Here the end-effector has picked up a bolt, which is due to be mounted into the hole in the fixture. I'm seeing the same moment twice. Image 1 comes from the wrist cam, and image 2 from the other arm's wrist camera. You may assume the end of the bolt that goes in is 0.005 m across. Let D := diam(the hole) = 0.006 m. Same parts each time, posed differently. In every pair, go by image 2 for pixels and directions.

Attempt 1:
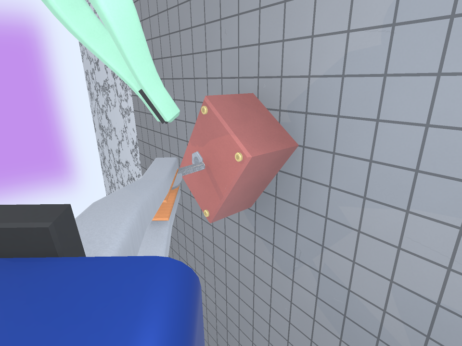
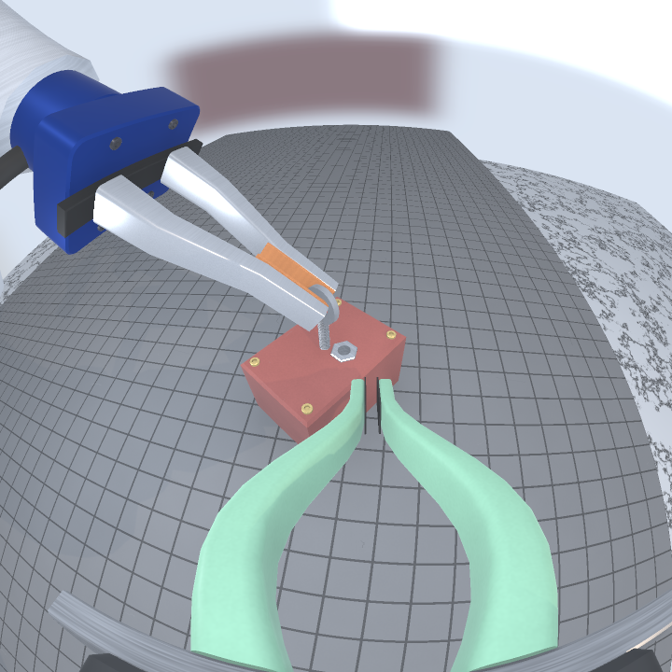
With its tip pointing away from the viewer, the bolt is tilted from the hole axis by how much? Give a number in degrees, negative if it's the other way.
-3
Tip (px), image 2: x=324, y=346
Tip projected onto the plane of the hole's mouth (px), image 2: x=325, y=348
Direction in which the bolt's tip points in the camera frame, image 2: [0.03, 0.73, 0.69]

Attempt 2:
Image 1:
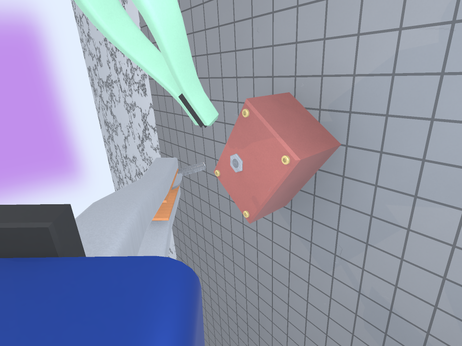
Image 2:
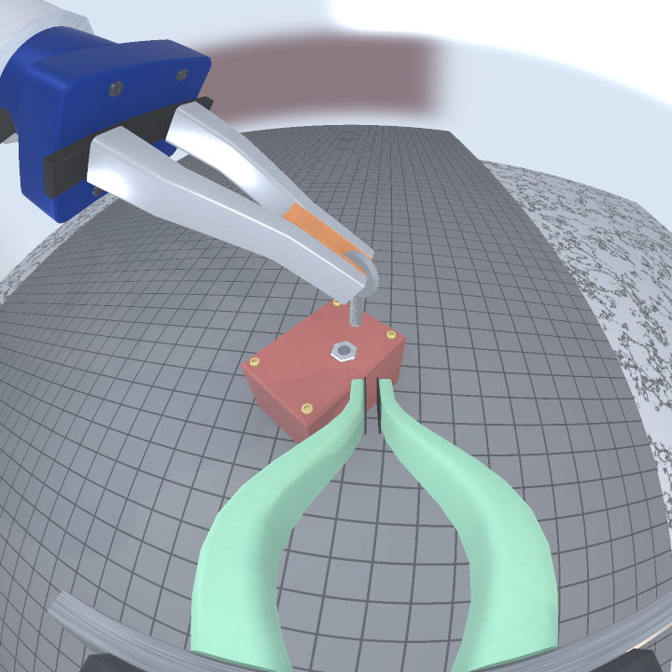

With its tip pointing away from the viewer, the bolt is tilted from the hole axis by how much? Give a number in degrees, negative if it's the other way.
1
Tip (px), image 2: x=355, y=323
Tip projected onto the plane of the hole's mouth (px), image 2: x=355, y=355
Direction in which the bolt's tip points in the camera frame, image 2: [0.01, 0.68, 0.74]

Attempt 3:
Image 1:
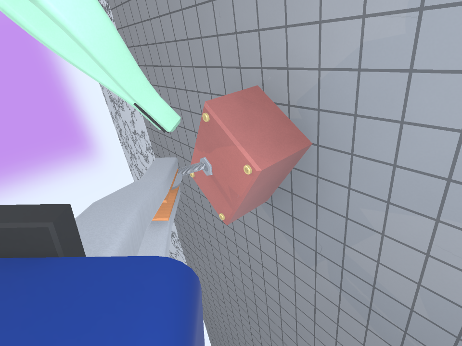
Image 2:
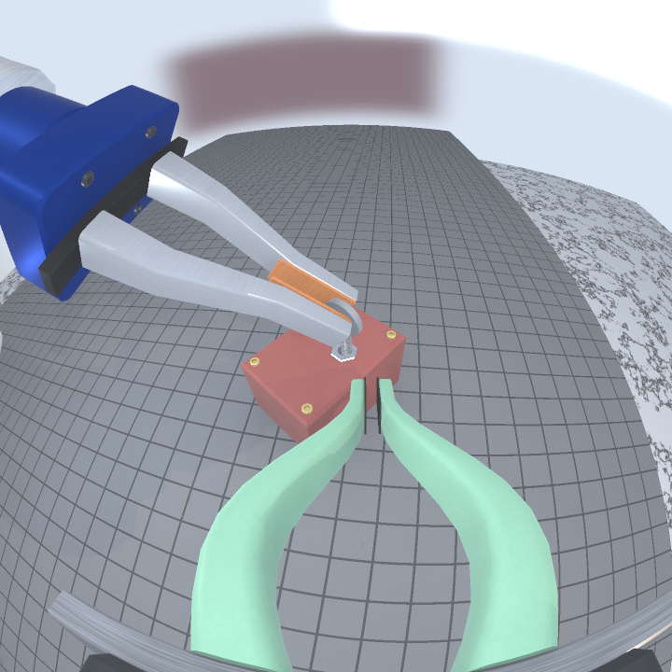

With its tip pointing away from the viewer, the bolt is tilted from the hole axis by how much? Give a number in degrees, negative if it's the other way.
8
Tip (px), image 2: x=346, y=351
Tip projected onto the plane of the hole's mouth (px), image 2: x=346, y=351
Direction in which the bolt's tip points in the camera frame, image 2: [0.08, 0.58, 0.81]
